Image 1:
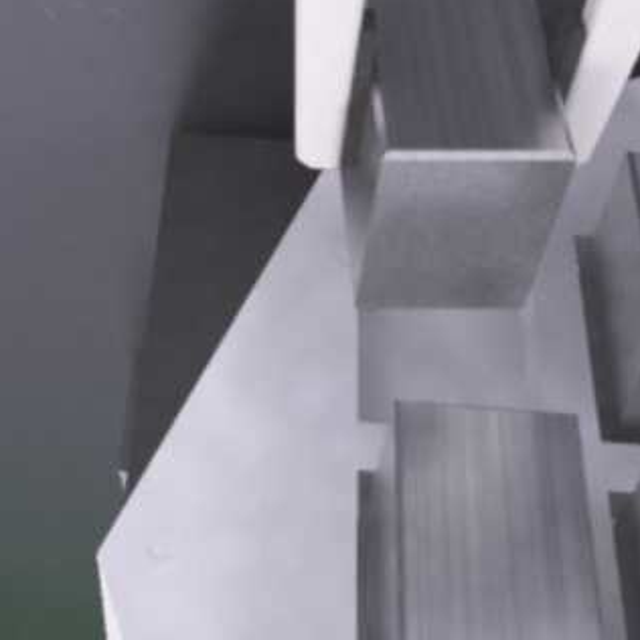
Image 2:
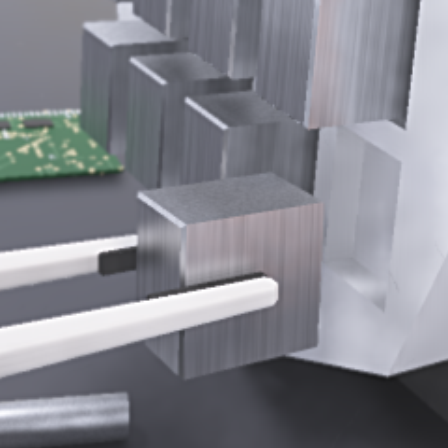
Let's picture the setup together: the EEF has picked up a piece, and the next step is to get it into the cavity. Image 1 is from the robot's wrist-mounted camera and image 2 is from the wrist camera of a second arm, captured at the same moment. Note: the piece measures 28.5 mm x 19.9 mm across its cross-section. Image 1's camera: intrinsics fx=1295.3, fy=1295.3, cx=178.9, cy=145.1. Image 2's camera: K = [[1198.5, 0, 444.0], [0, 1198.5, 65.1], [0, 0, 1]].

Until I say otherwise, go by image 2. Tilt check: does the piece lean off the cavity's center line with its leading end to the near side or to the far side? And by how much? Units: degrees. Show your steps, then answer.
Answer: If it were straight, the piece would be seen about 61° from end-on
It's seen about 61° from end-on
Its back end leans 61 - 61 = 0°
So: 0 degrees
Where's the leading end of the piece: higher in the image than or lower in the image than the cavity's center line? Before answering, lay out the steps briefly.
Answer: Leading end at x=297, y=257, cavity at x=360, y=215
Gap along the axis ≈ 17.6 mm
Pushed straight in, it lands at x=373, y=242
Its miss has a component of 28.6 px toward the bottom of the picture
Scale that way ≈ 4.98 px/mm
Offset = 28.6 / 4.98 = 5.7 mm
So: lower
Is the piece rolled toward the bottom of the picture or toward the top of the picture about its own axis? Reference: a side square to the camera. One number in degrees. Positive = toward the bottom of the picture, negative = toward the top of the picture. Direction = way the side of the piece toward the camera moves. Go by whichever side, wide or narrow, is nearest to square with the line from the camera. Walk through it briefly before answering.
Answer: Across its leading end, its midline runs from x=294, y=323 to x=299, y=189
Square to the camera, that would run from x=309, y=328 to x=284, y=187
So it's rolled about 24° toward the bottom of the picture
So: 24
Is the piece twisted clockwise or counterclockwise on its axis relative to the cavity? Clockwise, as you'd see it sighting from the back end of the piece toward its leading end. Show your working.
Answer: Across its leading end, its midline runs from x=294, y=323 to x=299, y=189
Matched to the cavity, that would run from x=291, y=320 to x=303, y=191
So it's rolled about 5° counterclockwise
So: counterclockwise
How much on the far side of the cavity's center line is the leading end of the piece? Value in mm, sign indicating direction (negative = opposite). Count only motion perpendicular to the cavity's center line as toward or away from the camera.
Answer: -3.1
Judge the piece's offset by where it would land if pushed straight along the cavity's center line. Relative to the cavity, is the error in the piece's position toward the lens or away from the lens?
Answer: Toward the lens
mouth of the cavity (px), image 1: x=446, y=321
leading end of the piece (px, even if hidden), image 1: x=423, y=216
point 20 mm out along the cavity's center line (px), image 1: x=472, y=230
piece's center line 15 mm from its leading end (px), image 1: x=441, y=137
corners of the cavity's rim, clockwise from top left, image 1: x=357, y=219, x=526, y=231, x=547, y=437, x=357, y=422
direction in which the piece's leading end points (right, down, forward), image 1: [0.00, 0.65, 0.76]
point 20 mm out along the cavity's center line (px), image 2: x=273, y=230
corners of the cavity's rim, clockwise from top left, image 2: x=337, y=121, x=401, y=162, x=384, y=312, x=323, y=263
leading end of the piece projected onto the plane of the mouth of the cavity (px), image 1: x=404, y=296
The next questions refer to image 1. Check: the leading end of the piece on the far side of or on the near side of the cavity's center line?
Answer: far side
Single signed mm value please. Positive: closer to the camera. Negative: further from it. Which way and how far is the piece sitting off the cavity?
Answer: -2.2
